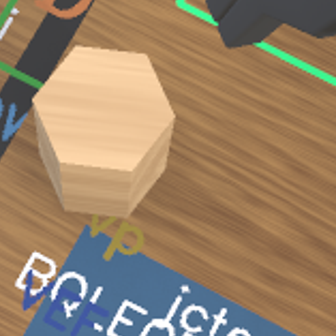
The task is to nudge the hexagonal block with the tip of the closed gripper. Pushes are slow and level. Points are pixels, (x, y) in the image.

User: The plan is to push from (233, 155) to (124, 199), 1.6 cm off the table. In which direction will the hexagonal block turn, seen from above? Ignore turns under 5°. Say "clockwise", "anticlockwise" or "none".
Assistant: clockwise
